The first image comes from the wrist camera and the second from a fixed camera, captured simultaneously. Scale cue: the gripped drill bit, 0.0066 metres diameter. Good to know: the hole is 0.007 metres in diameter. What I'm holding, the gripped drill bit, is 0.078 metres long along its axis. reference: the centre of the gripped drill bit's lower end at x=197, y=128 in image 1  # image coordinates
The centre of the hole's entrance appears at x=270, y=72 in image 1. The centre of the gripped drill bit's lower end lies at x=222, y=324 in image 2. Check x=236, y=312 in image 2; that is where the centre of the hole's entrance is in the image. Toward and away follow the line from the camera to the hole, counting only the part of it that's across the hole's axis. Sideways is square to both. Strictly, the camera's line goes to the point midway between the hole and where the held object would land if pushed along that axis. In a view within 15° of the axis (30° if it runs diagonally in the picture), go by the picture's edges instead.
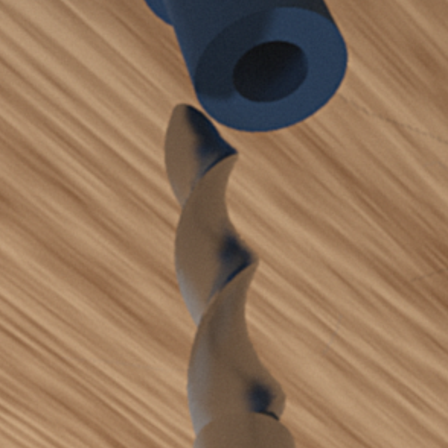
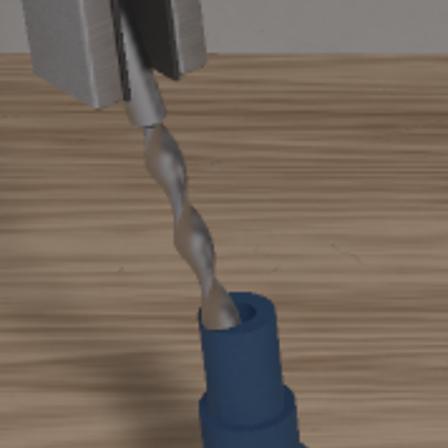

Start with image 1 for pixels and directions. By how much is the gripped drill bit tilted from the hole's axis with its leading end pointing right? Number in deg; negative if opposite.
+4
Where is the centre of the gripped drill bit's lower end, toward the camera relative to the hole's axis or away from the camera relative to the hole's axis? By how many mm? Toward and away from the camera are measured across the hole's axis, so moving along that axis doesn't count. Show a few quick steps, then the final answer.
Image 1: leading end at x=197, y=128, hole at x=270, y=72
Image 2: leading end at x=222, y=324, hole at x=236, y=312
Let g be the gap along the axis, d the offset away from image 1's camera, and s the offset to the right in image 1
s ≈ -7.9 mm
In image 1 it looks 2.3 mm out along the axis: 0.61 g + 0.79 d + 0.04 s = 2.3
In image 2 it looks -1.9 mm out along the axis: 0.84 g - 0.26 d + 0.48 s = -1.9
Solving: g = 2.6 mm, d = 1.3 mm
Final answer: Away, 1.3 mm
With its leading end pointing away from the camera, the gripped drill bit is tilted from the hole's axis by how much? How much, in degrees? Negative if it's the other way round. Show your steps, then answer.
Leading end at x=197, y=128
30 mm back along its center line: x=225, y=323
If it were straight, that would be at x=274, y=362
The difference has a component of 47.3 px toward the camera
At about 9.03 px/mm, that's 47.3 / 9.03 = 5.2 mm
Its rear end leans asin(5.2 / 30) = 10° that way, so its leading end points away from the camera
Final answer: +10
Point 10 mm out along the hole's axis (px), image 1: x=297, y=136
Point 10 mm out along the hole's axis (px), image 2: x=231, y=266
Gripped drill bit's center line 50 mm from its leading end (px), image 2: x=137, y=84
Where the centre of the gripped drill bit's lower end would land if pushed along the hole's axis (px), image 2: x=224, y=336
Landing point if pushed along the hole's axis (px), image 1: x=192, y=112
